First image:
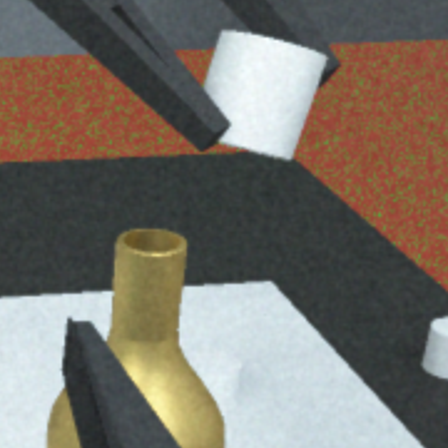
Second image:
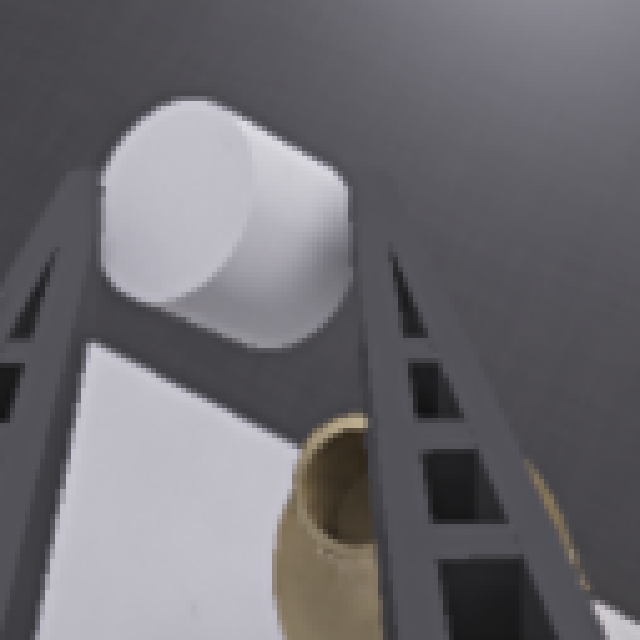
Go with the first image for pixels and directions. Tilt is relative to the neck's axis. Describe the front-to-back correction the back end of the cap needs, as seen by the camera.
Leaning toward the camera

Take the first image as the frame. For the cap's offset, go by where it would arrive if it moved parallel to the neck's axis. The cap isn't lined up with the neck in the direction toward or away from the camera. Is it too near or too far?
Too near

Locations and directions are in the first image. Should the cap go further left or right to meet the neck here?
left

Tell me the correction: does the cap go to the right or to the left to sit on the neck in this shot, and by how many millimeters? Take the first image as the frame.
To the left, 13.8 millimeters

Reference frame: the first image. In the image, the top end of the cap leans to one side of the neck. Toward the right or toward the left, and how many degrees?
Toward the right, 12°

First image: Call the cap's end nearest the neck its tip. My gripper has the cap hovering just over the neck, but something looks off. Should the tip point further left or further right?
Further right.
